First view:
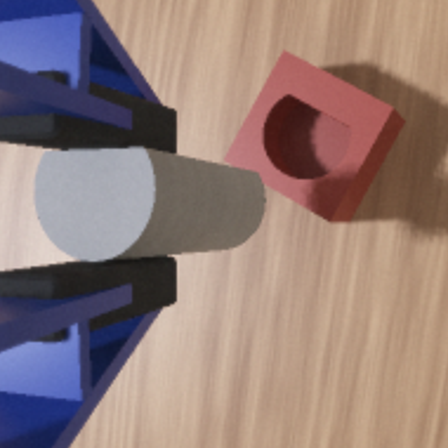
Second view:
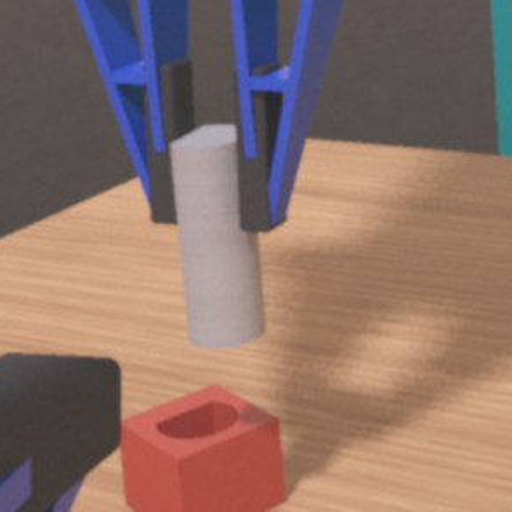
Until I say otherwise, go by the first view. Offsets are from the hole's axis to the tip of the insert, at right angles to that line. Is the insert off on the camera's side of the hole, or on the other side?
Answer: the other side
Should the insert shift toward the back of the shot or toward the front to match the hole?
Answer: Toward the front
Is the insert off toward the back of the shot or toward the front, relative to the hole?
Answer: Toward the back
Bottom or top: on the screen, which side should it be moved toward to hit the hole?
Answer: top
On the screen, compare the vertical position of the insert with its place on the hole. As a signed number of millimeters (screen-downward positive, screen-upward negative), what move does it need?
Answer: -14.4 mm
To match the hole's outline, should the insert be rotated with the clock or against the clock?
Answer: with
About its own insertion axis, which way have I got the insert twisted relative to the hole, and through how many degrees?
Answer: Counterclockwise, through 29.4 degrees.
